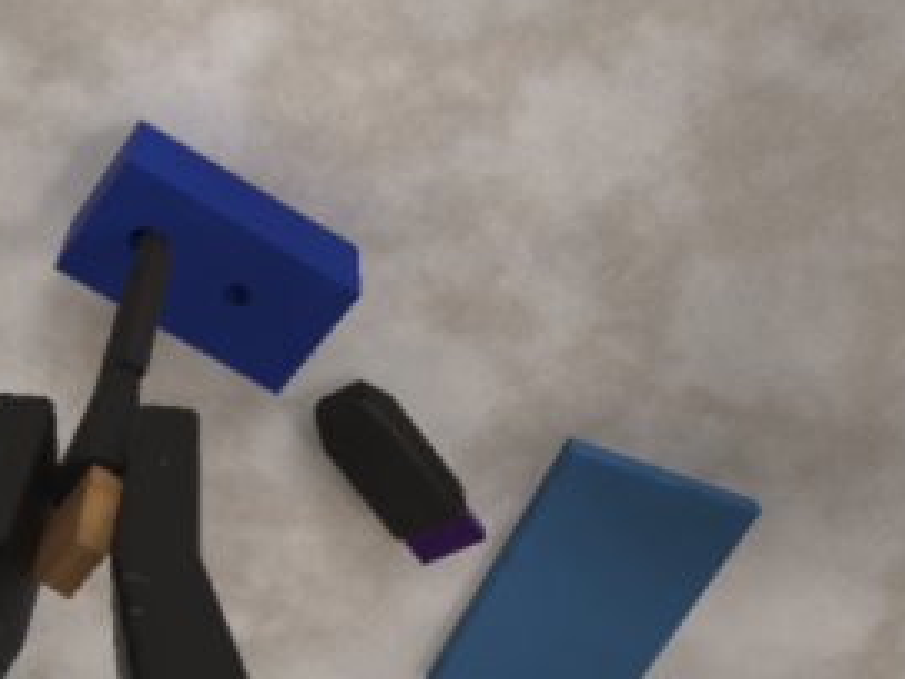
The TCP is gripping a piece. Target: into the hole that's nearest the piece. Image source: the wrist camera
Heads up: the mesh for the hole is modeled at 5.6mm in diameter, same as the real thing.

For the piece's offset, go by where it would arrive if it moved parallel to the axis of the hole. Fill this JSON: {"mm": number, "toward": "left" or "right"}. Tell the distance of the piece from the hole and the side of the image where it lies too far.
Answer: {"mm": 1.9, "toward": "right"}

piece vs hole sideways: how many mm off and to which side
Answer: 1.9 mm, right
